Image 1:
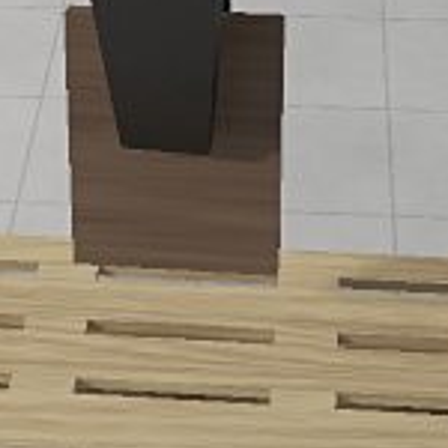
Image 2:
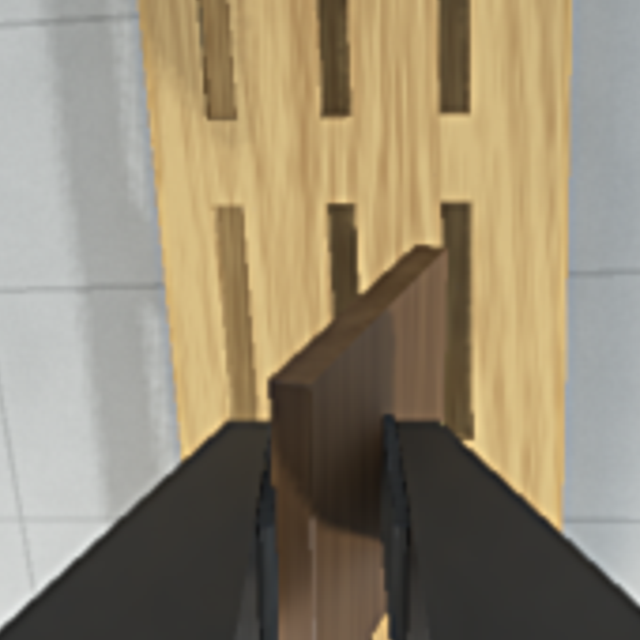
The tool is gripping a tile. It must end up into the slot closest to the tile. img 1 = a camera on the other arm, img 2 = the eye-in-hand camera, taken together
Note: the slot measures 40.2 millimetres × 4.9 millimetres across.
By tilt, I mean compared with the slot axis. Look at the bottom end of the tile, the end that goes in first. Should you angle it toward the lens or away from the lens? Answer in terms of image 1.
away

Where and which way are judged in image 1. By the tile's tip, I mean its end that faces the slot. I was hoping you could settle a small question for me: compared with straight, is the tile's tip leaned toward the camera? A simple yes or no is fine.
Yes

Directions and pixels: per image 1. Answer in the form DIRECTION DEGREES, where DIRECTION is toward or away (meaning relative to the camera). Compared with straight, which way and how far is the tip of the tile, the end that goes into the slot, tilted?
toward 11

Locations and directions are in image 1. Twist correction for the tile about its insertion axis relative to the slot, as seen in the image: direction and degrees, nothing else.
counterclockwise 3°

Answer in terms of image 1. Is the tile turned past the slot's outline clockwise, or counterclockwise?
clockwise

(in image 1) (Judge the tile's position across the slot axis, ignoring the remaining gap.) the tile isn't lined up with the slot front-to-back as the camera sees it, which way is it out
back, away from the camera

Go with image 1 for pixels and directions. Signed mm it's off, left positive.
-1 mm

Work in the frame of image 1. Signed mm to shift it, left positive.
1 mm
